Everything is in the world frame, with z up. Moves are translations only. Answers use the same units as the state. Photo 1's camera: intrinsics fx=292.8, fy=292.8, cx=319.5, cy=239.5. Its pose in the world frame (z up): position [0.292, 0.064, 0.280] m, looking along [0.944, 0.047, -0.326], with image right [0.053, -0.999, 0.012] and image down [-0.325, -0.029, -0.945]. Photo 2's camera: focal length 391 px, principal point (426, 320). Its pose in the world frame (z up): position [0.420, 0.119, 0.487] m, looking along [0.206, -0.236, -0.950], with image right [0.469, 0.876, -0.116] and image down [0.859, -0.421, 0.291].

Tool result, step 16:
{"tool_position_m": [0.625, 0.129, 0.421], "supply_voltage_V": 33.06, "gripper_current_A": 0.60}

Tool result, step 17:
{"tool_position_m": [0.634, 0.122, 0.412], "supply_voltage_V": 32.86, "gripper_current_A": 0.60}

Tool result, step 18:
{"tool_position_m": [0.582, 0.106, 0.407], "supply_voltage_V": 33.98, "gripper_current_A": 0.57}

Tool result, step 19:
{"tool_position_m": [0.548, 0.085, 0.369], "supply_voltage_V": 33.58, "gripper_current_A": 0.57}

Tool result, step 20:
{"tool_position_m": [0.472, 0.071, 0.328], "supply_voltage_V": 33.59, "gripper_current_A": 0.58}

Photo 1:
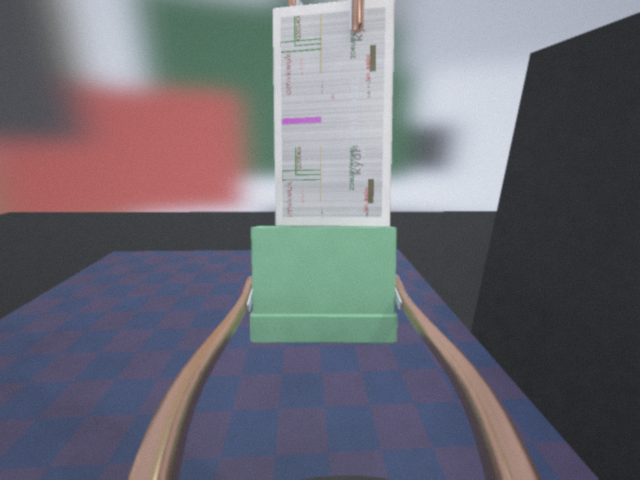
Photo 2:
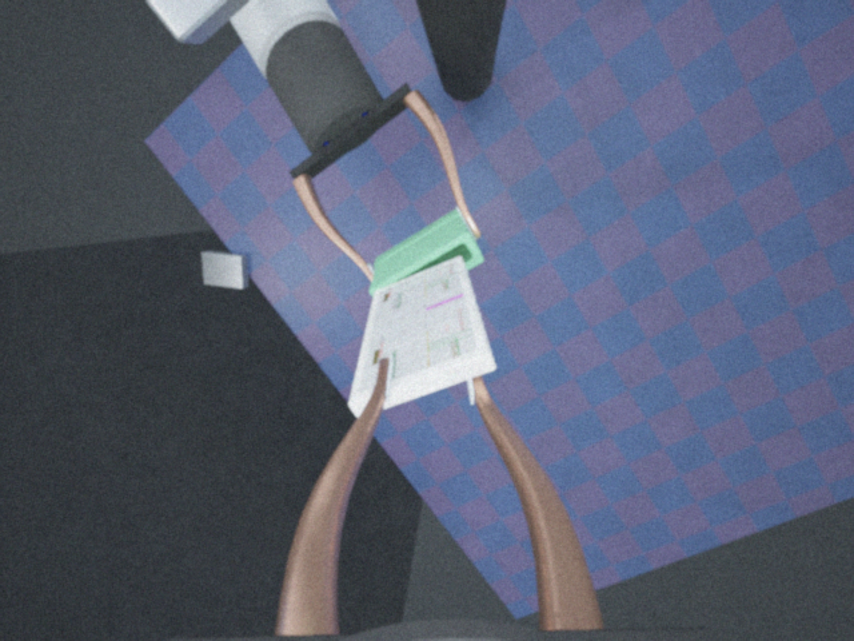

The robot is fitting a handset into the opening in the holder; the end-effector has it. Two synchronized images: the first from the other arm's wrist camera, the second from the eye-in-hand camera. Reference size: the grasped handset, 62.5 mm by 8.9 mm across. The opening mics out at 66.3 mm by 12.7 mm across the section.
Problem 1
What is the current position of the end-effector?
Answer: [0.472, 0.071, 0.328]

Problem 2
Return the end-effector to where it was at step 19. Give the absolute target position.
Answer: [0.548, 0.085, 0.369]
